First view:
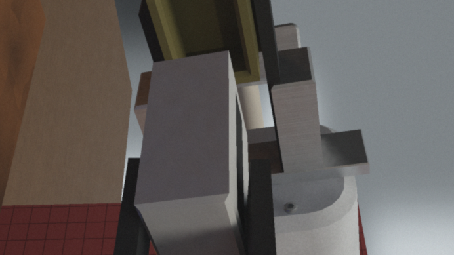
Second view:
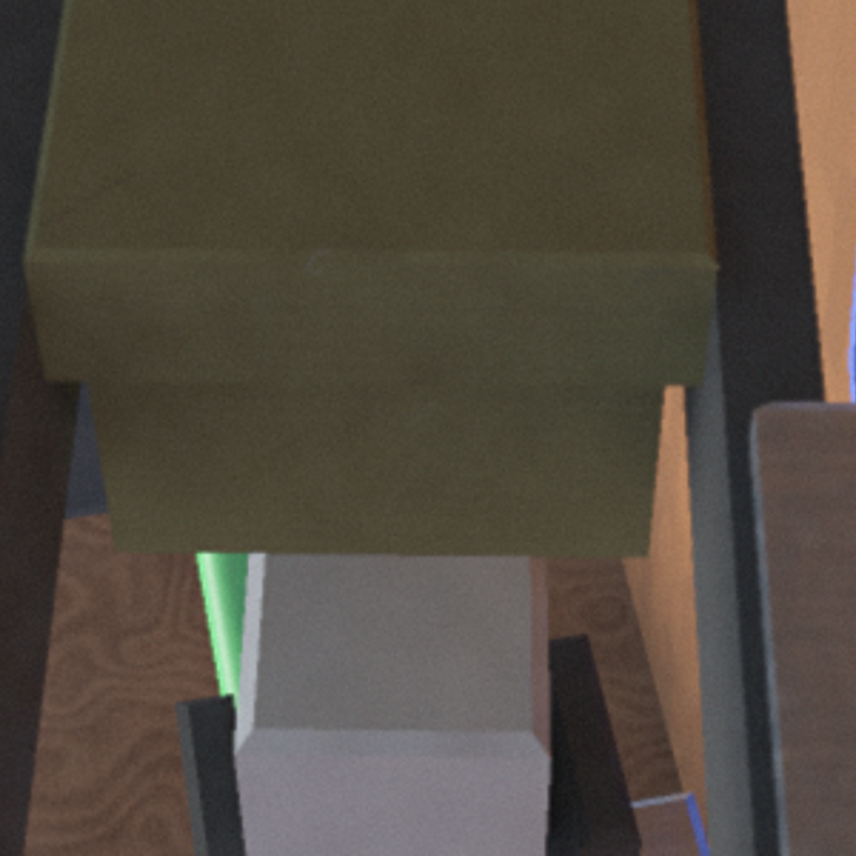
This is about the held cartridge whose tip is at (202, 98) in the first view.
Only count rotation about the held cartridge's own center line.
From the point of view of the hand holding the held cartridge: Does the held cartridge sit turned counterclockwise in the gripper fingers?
yes
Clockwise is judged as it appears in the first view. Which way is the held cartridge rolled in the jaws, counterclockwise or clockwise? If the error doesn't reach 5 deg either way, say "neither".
counterclockwise
